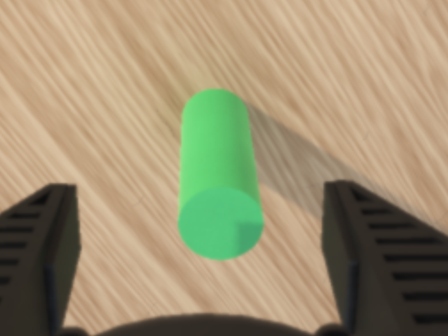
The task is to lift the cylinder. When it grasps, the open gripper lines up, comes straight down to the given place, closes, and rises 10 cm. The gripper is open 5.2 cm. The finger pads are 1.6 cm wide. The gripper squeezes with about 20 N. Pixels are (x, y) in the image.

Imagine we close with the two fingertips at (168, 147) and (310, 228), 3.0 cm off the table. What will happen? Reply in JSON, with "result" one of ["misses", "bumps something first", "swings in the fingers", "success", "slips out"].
{"result": "success"}
